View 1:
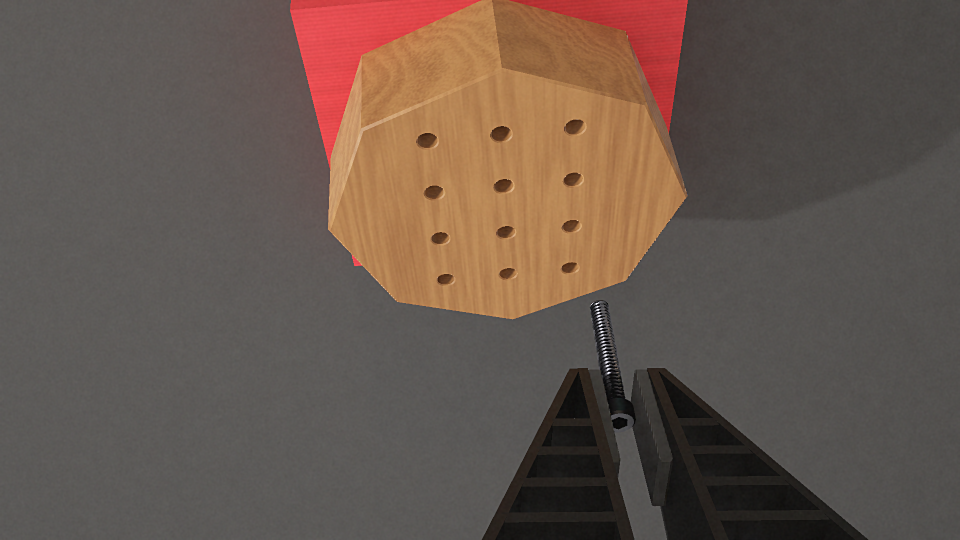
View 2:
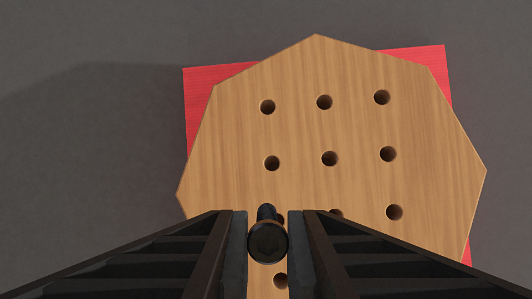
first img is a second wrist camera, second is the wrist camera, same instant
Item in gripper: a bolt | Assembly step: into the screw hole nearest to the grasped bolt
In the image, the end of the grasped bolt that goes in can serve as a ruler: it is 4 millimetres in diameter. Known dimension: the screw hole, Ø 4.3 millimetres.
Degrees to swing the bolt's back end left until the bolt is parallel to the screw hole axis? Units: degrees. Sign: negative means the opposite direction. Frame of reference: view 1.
-1.2
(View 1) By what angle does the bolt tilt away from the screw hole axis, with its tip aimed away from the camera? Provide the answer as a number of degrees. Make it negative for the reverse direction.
9.3
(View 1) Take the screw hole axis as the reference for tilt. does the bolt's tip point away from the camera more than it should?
yes
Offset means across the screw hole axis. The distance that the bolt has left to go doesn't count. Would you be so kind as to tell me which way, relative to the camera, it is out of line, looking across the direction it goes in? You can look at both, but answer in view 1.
Away from the camera
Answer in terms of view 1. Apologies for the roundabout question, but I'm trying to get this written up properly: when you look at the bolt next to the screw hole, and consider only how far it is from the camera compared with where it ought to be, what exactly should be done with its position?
Move it closer to the camera
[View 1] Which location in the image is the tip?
[599, 306]
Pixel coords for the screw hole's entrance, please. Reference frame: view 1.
[573, 180]
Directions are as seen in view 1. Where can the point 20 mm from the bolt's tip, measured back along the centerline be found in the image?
[611, 380]
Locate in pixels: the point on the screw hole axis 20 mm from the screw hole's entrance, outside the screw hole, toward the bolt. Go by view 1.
[586, 247]
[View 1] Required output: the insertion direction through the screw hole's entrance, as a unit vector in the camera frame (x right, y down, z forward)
[-0.08, -0.77, 0.63]
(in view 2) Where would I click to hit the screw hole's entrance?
[276, 221]
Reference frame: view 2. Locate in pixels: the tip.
[266, 212]
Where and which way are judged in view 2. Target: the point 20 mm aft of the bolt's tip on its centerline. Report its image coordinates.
[267, 231]
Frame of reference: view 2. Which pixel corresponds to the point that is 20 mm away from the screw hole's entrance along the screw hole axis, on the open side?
[273, 222]
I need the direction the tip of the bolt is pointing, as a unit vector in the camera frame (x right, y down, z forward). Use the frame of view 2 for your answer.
[0.00, -0.03, 1.00]
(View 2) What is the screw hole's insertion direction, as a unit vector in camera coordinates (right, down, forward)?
[0.06, 0.12, 0.99]
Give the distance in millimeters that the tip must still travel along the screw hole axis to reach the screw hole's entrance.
34 mm
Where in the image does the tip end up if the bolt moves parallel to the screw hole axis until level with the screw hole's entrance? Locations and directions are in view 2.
[273, 212]
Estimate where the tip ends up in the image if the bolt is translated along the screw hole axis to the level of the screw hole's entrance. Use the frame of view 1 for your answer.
[575, 187]
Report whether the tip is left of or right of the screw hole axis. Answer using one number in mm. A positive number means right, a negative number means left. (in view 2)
-1
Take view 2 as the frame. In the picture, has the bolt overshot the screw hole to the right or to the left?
It has overshot to the left.
